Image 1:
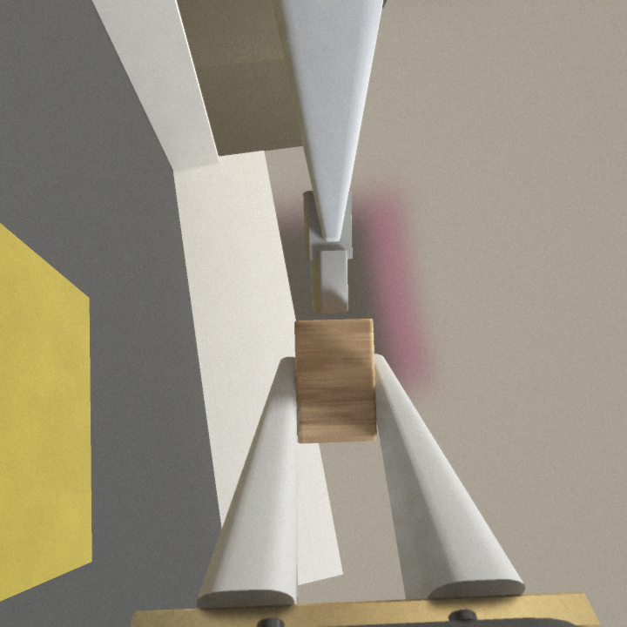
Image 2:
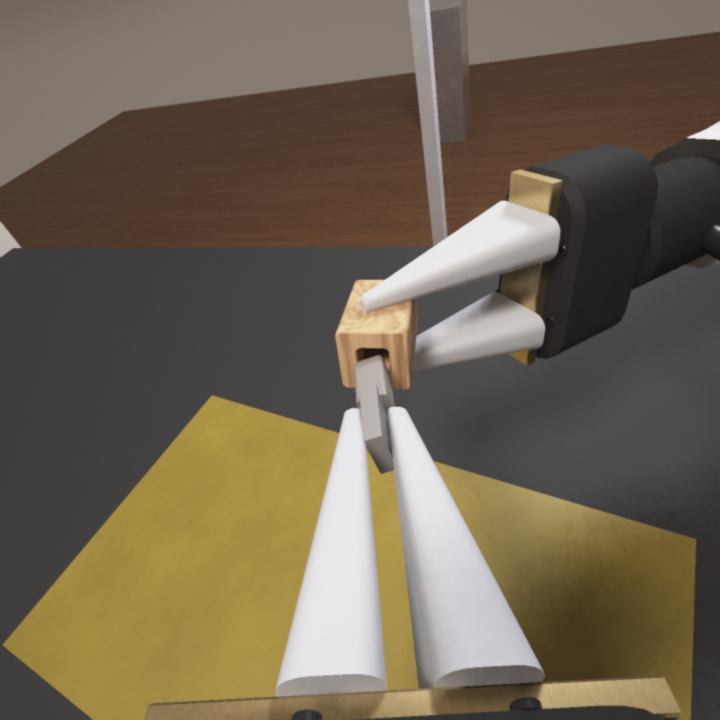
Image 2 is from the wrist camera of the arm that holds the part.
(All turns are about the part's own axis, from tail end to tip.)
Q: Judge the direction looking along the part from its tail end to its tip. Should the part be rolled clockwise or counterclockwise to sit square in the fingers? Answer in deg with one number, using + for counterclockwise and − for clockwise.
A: -21

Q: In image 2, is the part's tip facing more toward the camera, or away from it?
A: away
